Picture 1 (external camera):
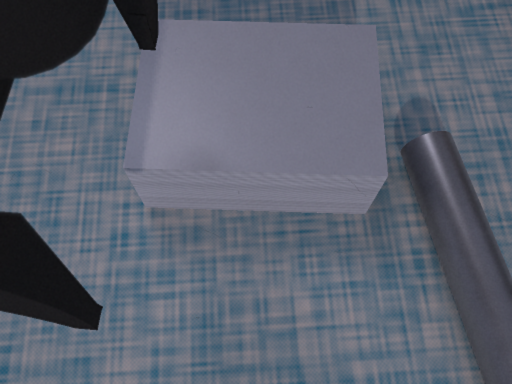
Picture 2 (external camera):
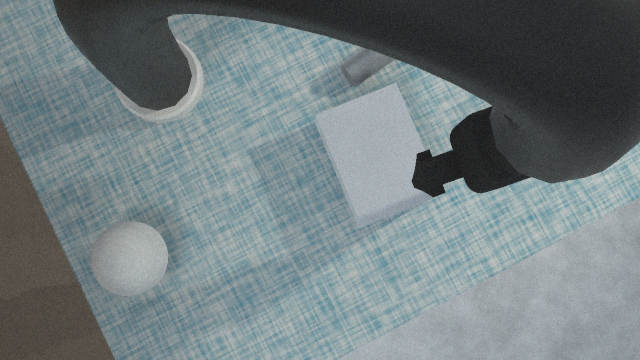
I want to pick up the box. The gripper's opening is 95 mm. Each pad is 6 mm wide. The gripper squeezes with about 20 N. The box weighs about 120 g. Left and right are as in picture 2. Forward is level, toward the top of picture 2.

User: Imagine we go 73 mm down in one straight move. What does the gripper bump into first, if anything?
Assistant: The box
